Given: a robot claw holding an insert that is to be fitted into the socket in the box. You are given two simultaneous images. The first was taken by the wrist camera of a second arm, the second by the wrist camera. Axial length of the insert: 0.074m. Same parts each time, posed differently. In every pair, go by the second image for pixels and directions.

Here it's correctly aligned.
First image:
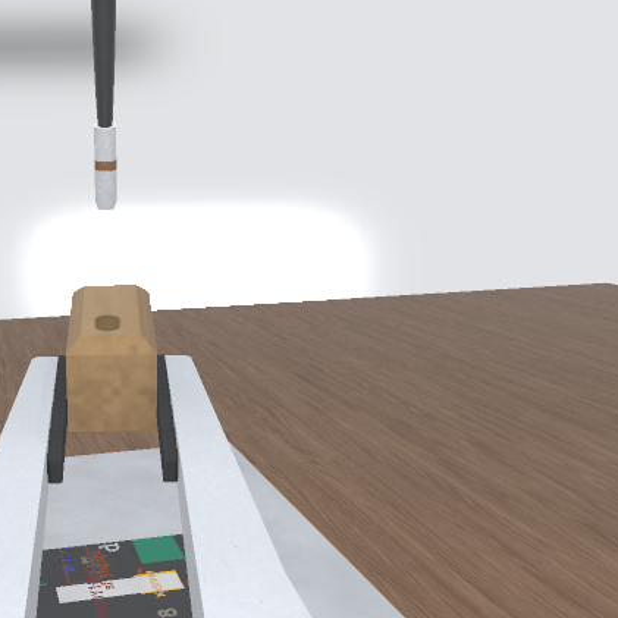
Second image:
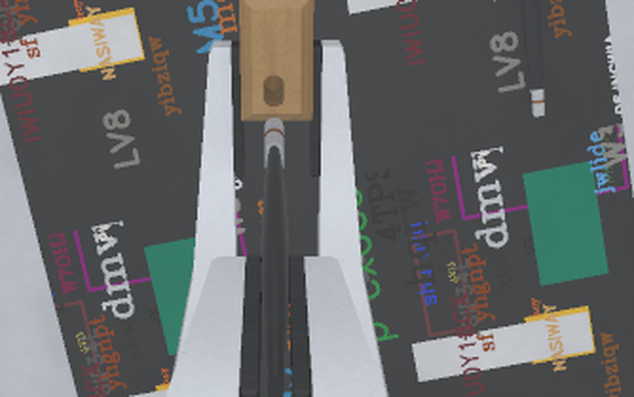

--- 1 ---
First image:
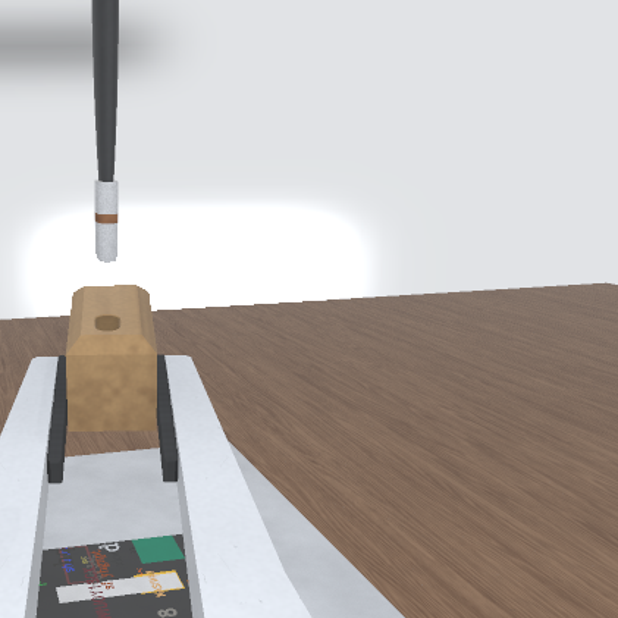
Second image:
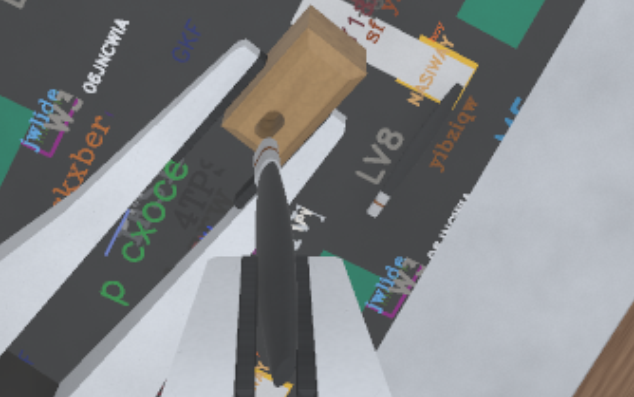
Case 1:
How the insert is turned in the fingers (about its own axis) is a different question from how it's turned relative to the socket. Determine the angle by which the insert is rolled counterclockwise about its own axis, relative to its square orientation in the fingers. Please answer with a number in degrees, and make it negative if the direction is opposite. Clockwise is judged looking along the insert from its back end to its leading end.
-28

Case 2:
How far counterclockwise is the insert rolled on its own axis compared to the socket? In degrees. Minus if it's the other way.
11

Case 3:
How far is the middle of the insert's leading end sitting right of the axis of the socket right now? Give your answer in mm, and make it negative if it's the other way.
0

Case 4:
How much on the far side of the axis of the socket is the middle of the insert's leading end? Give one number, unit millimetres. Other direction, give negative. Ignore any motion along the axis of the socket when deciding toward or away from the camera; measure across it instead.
0
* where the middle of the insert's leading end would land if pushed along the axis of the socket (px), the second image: (269, 125)

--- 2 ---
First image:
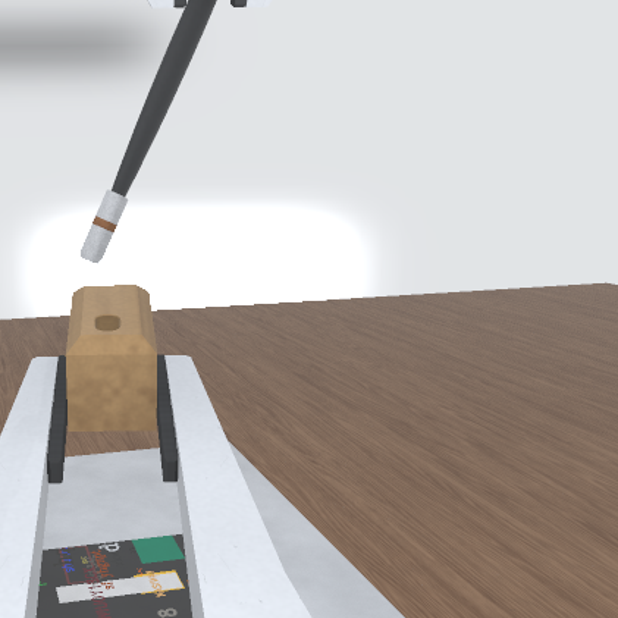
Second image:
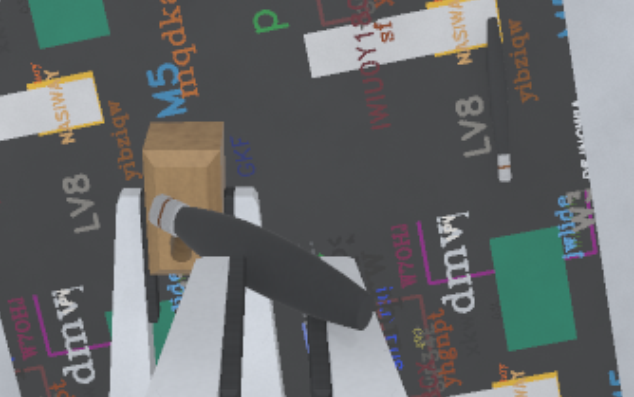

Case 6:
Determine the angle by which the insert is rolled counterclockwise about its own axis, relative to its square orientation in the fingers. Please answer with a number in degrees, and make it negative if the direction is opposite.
-19

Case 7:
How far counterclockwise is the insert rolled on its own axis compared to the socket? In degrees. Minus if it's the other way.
-23

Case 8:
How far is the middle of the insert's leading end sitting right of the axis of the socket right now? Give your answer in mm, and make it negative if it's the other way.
-6

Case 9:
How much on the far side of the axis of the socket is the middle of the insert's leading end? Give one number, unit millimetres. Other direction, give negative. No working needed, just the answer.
-11
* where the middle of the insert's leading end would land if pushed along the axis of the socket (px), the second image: (161, 192)

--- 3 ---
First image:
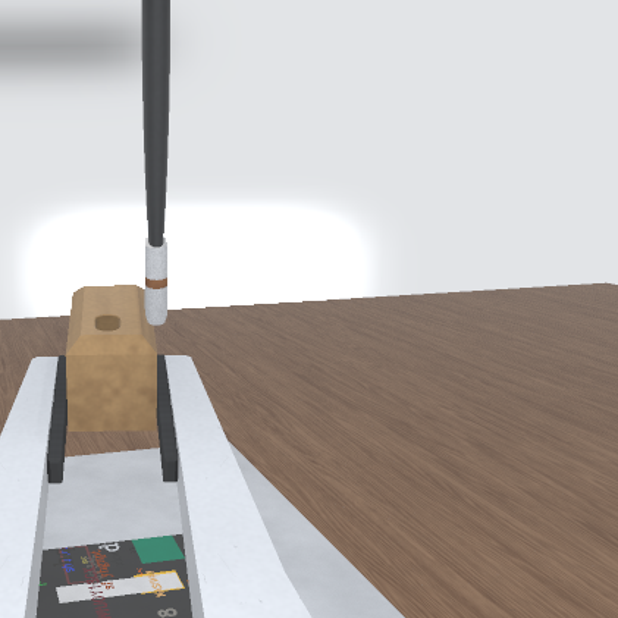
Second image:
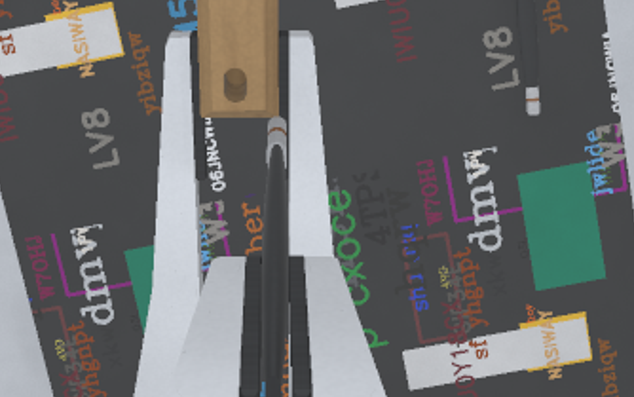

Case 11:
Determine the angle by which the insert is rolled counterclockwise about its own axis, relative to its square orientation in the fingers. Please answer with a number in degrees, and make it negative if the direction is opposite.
0

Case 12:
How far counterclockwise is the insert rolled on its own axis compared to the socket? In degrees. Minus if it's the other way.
0

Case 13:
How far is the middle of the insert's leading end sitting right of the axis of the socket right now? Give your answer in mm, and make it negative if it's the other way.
8

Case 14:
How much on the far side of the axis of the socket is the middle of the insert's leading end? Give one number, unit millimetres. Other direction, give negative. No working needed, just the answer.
6
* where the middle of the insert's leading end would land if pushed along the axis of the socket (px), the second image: (277, 121)

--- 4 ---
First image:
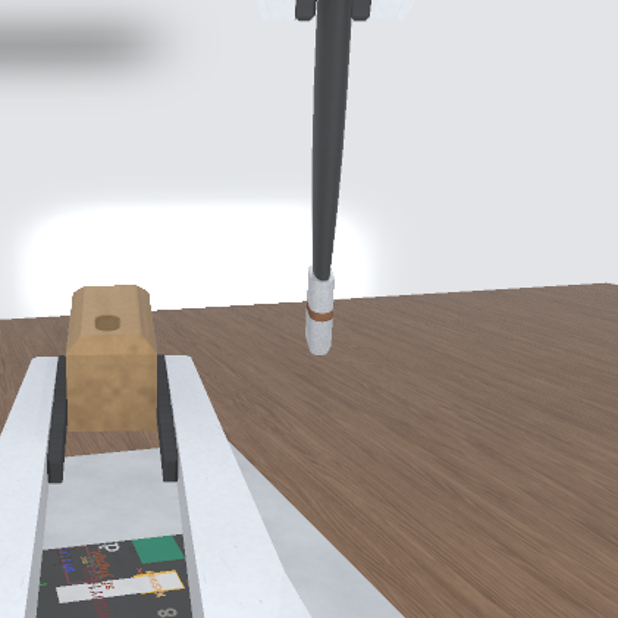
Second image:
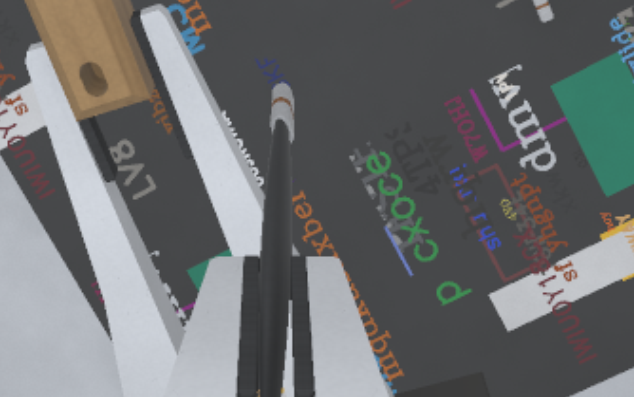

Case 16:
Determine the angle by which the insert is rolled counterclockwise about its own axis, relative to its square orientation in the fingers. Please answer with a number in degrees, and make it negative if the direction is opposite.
14

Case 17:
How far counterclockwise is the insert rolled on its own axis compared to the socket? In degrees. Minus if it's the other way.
-4

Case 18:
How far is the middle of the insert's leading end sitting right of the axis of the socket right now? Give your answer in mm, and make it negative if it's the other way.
33
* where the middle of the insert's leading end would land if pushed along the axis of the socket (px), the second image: (283, 91)
